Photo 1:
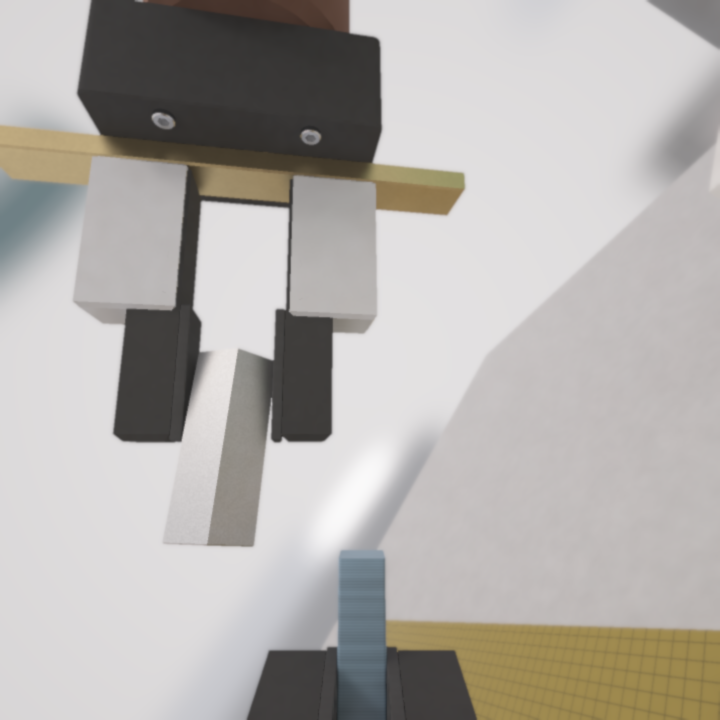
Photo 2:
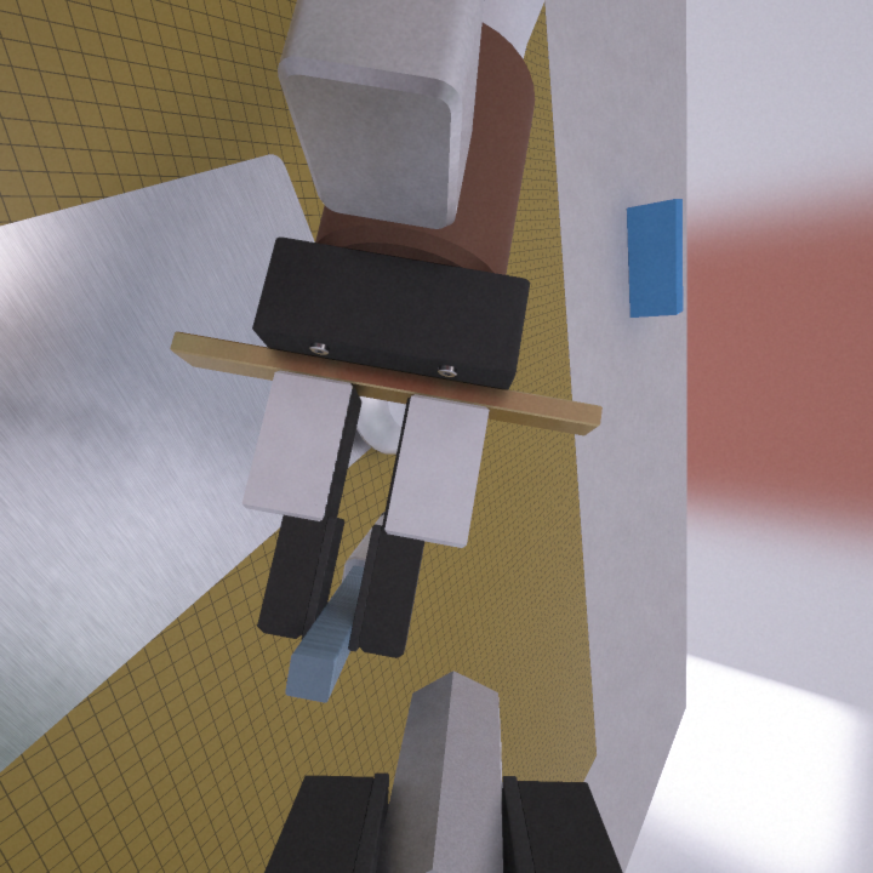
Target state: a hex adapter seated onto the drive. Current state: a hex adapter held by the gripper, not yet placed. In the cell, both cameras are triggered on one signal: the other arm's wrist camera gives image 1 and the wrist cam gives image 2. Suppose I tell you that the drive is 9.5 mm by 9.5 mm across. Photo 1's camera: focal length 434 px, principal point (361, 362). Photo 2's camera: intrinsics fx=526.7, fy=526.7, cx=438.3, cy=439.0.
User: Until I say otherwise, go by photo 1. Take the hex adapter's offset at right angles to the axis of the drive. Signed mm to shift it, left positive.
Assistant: -32 mm
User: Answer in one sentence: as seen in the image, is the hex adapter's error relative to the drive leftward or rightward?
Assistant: Its error is leftward.
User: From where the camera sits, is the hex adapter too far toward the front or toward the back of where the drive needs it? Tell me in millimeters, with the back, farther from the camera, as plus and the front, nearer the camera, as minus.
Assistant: +6 mm
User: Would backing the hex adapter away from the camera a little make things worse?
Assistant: Yes
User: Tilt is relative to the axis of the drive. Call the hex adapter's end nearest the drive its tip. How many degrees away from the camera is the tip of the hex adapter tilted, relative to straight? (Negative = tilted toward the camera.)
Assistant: -9°
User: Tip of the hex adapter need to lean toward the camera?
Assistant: No
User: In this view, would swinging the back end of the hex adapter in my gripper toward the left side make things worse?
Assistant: No
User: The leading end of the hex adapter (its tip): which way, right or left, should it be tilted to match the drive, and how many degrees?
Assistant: Right, 3°
